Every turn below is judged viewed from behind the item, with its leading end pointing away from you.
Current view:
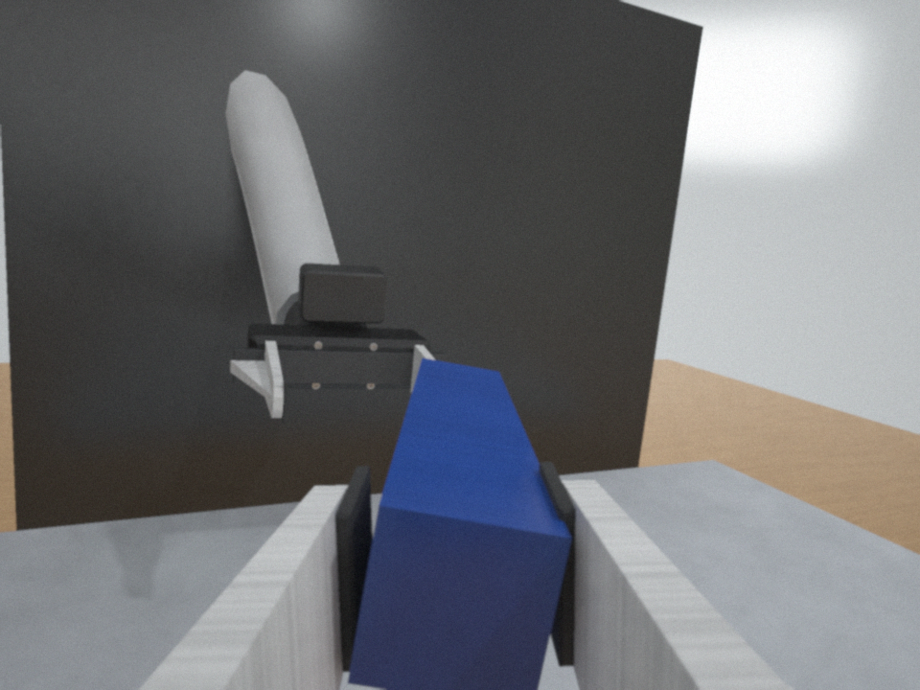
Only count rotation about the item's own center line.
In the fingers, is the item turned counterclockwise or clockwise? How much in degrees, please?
11.6° clockwise
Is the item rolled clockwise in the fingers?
Yes
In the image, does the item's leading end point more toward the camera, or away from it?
Away
